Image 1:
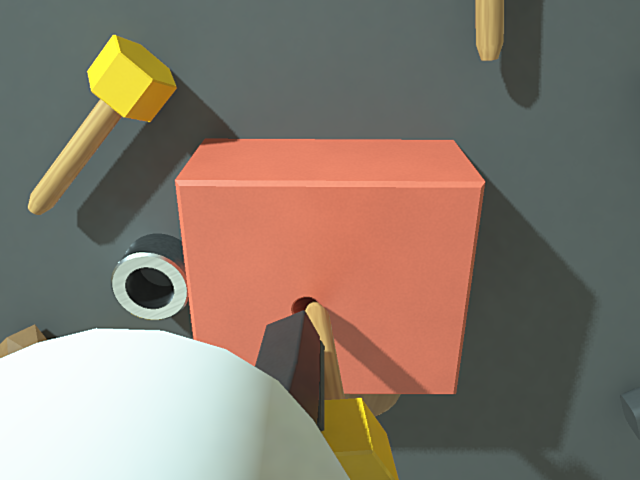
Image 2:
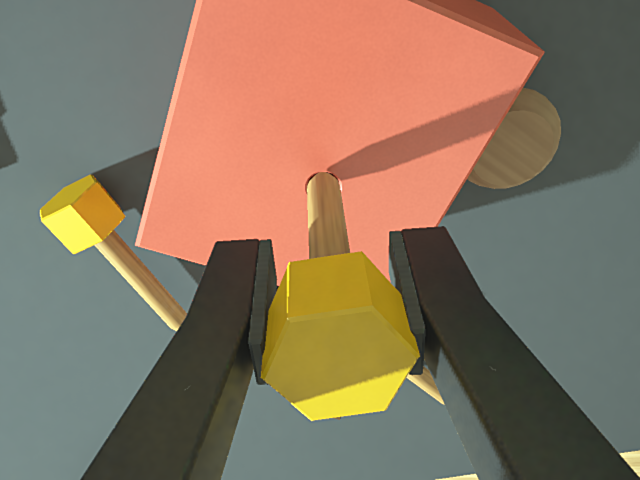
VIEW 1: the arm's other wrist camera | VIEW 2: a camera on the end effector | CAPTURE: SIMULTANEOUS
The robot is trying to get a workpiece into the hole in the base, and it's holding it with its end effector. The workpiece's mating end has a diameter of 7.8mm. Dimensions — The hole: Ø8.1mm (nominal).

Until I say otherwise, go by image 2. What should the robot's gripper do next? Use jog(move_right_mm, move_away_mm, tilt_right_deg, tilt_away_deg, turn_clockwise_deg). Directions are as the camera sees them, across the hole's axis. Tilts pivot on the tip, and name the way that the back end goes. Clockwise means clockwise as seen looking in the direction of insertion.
jog(0.0, 2.7, -1, 5, 0)
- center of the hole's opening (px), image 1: (306, 309)
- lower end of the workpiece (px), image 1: (314, 309)
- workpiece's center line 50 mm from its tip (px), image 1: (333, 436)
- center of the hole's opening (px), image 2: (323, 187)
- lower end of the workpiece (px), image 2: (323, 181)
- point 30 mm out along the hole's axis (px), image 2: (327, 262)
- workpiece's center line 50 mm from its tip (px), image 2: (334, 306)
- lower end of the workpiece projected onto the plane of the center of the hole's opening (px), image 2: (322, 177)
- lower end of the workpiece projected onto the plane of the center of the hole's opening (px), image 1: (314, 306)
